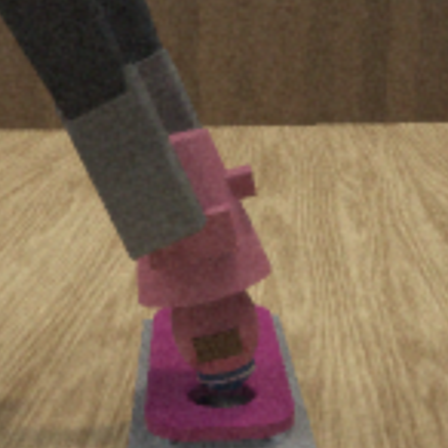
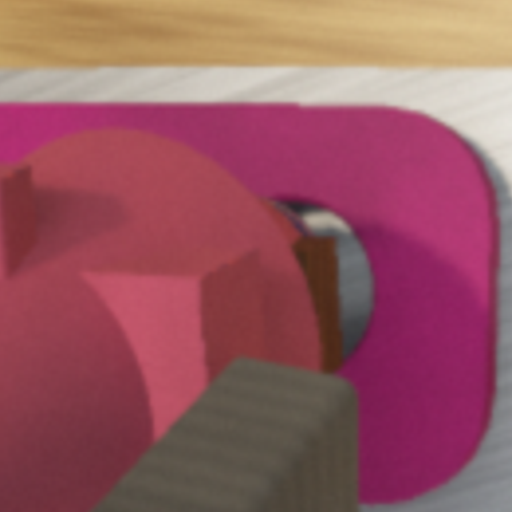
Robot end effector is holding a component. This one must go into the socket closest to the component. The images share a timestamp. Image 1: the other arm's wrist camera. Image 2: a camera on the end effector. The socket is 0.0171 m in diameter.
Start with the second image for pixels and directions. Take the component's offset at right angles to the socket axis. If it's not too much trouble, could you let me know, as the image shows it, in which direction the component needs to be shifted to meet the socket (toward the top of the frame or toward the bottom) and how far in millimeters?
Toward the bottom of the frame, 2.2 mm
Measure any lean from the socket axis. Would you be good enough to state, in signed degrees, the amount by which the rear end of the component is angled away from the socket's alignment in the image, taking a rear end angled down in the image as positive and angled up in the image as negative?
+12°
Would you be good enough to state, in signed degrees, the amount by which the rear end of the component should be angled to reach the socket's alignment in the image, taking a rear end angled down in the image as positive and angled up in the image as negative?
-12°
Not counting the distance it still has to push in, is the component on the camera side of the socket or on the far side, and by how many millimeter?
On the far side, 0.8 mm.
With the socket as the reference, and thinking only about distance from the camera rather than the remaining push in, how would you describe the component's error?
Further from the camera than the target
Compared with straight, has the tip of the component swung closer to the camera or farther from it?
closer
